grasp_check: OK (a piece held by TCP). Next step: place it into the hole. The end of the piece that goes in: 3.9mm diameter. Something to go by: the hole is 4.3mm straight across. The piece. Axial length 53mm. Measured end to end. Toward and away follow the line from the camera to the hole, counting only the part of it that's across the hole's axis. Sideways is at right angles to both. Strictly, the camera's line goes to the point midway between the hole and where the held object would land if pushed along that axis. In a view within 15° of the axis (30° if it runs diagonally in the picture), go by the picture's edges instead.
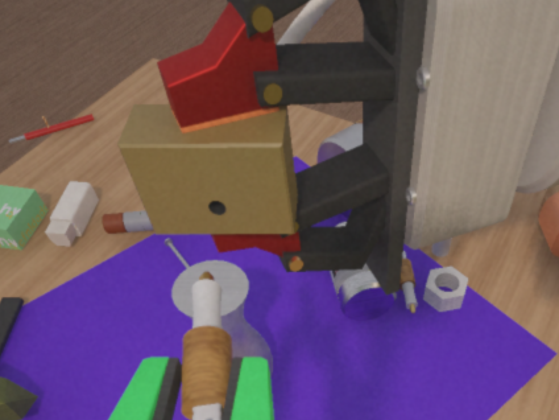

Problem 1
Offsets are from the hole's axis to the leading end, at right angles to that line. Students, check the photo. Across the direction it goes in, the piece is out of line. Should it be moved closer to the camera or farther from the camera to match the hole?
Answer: Closer
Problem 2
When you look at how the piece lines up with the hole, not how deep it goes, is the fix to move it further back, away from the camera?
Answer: No
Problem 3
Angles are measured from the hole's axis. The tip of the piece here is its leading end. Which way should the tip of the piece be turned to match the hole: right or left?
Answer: Right
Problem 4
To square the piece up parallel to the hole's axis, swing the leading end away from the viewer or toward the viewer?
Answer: toward
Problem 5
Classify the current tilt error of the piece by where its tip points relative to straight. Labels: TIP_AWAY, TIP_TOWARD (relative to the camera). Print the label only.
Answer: TIP_AWAY
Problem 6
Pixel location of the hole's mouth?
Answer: (217, 207)
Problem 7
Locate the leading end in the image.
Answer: (206, 273)
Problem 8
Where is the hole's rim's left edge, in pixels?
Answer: (208, 205)
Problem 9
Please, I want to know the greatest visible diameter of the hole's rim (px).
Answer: 18 px
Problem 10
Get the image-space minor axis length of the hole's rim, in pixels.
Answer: 13 px
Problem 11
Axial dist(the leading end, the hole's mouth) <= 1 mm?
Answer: no
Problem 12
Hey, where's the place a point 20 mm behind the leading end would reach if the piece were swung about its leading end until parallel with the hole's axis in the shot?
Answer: (194, 332)
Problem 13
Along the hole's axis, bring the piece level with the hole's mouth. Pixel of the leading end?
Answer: (212, 245)
